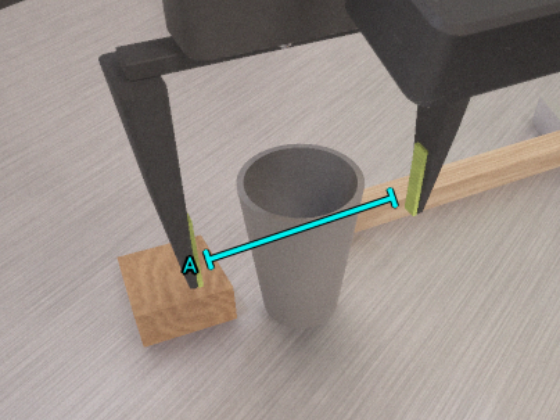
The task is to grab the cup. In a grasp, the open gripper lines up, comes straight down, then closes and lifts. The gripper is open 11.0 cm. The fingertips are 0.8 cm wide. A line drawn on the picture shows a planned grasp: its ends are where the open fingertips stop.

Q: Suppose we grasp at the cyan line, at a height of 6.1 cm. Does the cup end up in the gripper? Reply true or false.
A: true
